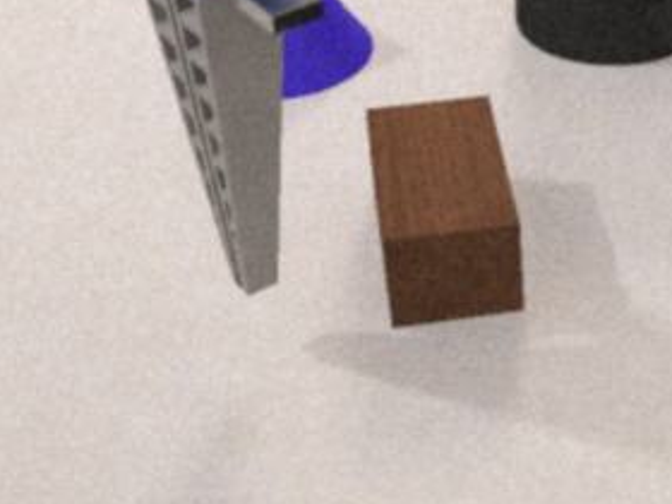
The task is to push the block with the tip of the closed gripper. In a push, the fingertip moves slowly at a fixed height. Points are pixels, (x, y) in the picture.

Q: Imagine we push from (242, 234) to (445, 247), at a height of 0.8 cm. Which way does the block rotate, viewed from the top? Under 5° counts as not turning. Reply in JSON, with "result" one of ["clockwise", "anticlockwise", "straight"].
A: {"result": "anticlockwise"}
